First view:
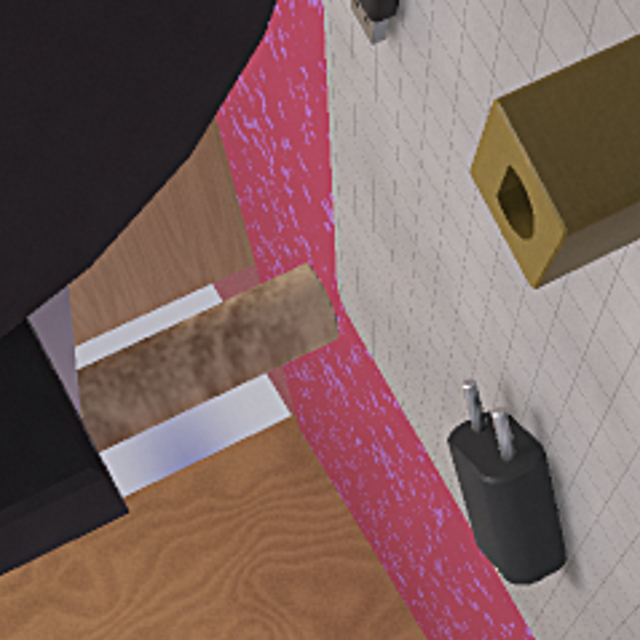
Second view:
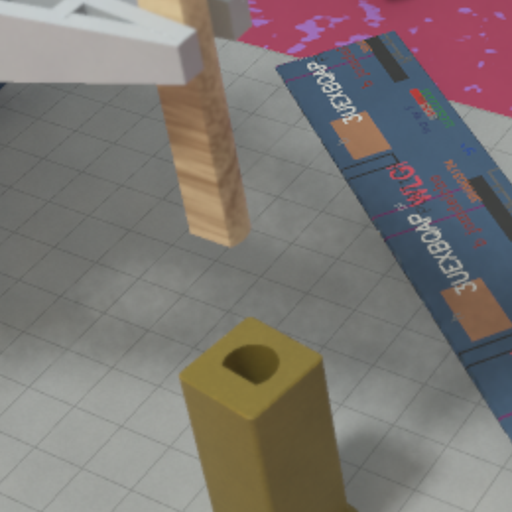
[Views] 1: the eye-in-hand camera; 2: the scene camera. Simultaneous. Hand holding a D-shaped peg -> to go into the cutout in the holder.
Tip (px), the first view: [321, 299]
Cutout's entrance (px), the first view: [513, 200]
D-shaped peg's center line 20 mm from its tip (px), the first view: [180, 365]
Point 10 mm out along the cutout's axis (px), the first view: [449, 231]
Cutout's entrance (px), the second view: [250, 365]
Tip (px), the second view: [220, 231]
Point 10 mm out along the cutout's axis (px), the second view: [242, 326]
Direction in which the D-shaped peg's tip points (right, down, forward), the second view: [0.08, 0.76, 0.64]
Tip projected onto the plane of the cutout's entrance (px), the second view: [246, 353]
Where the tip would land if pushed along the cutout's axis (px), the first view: [524, 203]
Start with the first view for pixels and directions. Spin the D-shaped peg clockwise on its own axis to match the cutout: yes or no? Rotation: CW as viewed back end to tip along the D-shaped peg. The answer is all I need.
Yes
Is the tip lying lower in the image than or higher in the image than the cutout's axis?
Lower
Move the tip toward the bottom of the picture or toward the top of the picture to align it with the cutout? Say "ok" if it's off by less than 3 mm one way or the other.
ok
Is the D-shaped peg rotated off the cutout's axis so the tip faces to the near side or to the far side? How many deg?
0.0 degrees
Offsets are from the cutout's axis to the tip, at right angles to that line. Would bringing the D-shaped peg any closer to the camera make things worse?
Yes
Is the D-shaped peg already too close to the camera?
Yes
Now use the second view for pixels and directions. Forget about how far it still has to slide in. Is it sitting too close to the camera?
No
